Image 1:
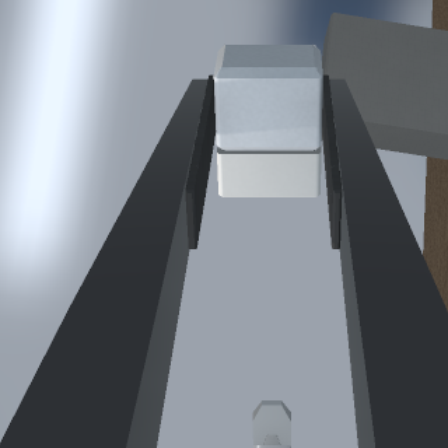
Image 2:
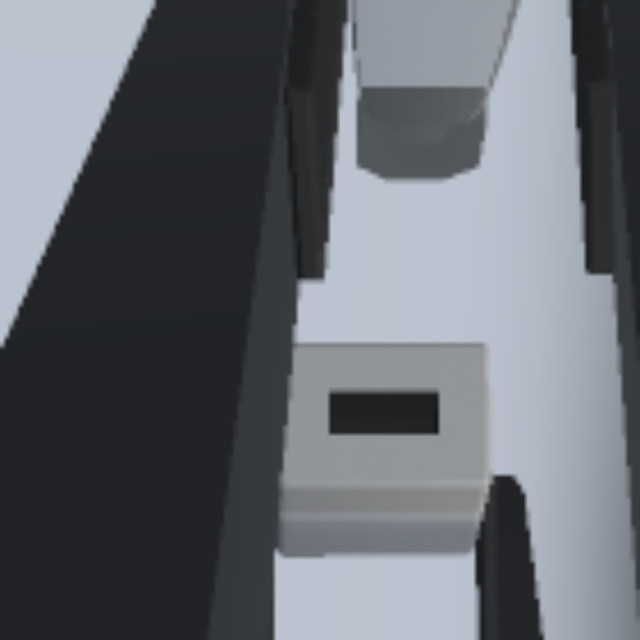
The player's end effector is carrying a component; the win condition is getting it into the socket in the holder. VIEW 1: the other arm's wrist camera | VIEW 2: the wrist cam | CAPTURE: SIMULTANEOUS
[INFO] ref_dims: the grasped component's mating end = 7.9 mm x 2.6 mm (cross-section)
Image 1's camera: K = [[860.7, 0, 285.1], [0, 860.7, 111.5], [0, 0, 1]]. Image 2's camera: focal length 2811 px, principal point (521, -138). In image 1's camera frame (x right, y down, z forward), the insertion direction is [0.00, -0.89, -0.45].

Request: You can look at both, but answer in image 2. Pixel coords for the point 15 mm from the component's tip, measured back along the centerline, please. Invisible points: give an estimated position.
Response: (425, 78)

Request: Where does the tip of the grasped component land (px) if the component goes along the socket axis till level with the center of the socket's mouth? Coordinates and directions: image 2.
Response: (385, 412)

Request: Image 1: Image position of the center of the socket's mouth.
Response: (270, 179)

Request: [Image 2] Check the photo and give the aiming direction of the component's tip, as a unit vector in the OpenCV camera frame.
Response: [-0.08, 0.47, 0.88]

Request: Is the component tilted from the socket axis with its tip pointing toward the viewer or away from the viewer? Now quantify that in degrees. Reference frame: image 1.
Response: 0 degrees

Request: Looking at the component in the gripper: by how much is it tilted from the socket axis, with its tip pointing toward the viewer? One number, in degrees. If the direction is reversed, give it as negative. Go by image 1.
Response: 0

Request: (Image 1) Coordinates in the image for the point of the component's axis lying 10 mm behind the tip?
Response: (272, 437)

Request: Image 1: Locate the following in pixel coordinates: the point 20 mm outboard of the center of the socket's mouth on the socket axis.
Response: (270, 271)

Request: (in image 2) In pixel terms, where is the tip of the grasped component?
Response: (414, 170)

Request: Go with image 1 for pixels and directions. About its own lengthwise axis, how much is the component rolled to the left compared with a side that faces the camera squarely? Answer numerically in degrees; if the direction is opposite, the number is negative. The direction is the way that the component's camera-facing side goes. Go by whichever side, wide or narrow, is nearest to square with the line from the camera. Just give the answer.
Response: 1

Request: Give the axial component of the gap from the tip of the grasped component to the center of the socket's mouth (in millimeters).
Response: 53.4

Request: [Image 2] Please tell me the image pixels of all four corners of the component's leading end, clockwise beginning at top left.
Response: (384, 160), (444, 161), (445, 179), (384, 179)

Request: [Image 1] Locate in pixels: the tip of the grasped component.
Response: (271, 402)

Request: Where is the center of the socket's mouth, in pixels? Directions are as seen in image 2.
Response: (384, 412)

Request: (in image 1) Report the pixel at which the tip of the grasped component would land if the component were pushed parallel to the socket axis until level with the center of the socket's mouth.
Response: (269, 179)
